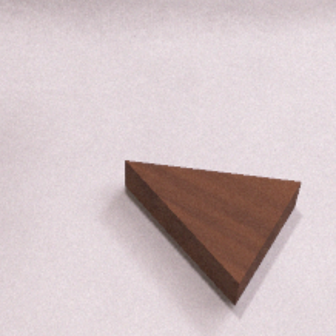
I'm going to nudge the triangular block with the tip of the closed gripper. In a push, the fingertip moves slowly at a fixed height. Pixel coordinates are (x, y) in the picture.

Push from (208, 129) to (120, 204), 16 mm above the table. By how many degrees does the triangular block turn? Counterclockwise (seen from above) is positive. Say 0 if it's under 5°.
29
